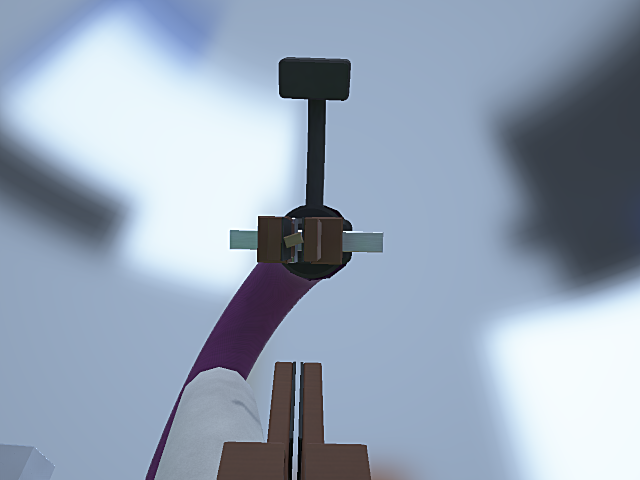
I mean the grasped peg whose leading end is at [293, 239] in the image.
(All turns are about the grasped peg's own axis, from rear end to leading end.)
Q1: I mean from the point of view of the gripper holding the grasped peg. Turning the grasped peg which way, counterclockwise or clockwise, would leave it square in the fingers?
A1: counterclockwise
